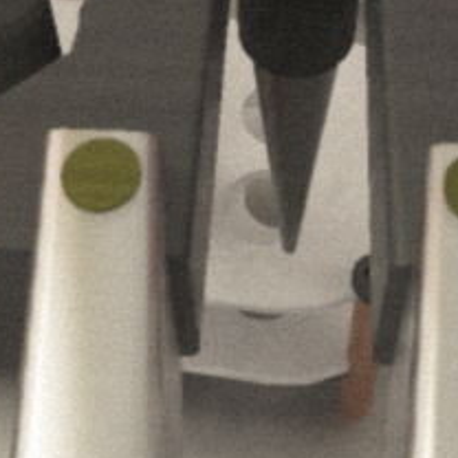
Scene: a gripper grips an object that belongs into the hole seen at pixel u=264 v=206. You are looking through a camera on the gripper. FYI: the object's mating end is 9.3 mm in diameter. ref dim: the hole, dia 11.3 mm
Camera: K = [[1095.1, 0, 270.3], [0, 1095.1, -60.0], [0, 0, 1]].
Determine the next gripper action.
Move the object 3.4 mm to the left and 9.1 mm away from the viewer. Then slide it straight in.
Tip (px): (289, 247)
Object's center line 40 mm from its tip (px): (295, 57)
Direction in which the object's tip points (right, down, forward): [0.00, 0.68, 0.74]
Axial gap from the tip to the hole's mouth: 6.2 mm
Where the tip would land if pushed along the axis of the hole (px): (288, 269)
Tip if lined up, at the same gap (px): (263, 182)
